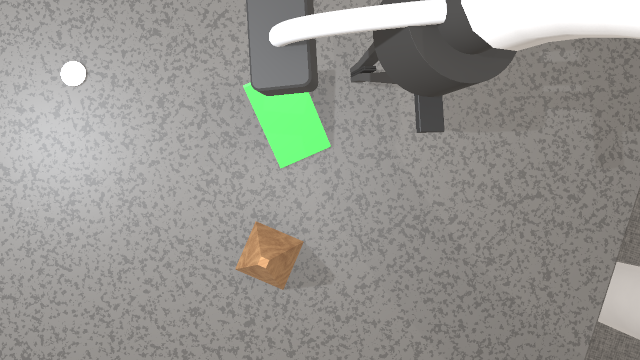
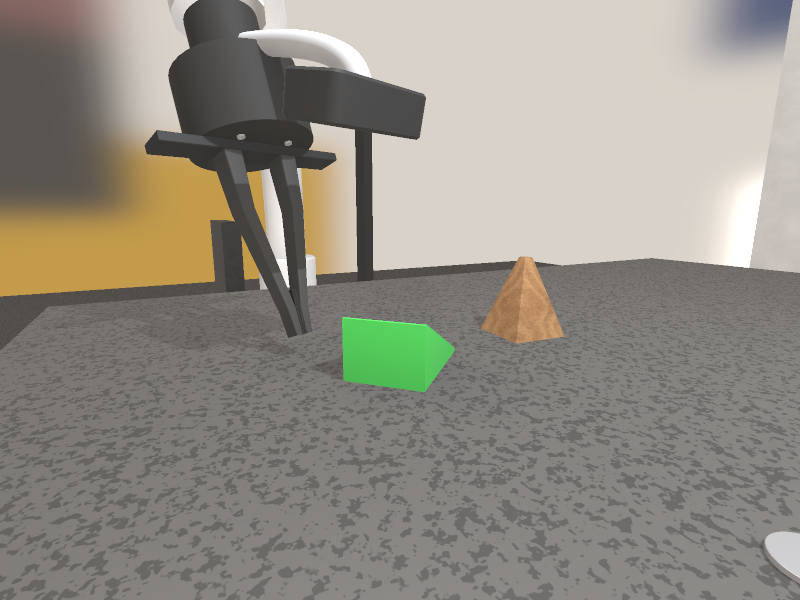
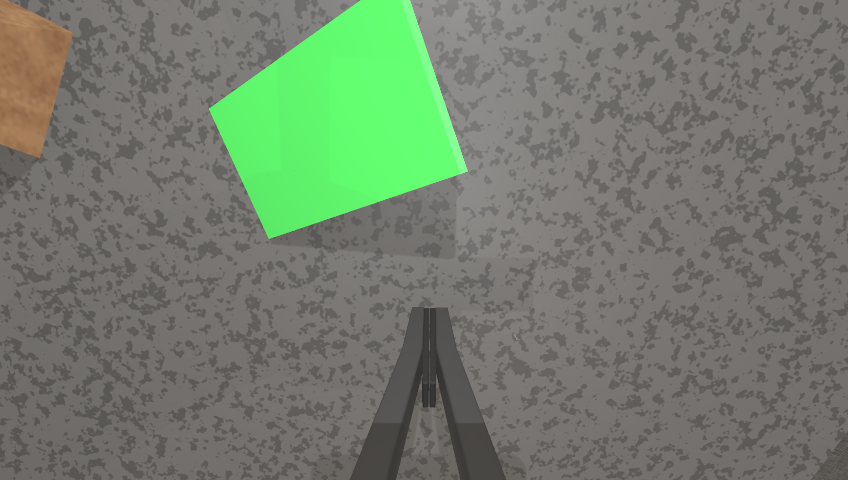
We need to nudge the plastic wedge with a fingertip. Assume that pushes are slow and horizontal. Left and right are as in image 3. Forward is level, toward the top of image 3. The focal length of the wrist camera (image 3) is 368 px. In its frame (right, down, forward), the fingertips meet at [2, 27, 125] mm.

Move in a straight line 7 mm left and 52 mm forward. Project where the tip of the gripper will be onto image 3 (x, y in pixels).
[407, 163]

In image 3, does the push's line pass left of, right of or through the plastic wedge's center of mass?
Right of it

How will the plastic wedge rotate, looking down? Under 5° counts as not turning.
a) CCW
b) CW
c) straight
a
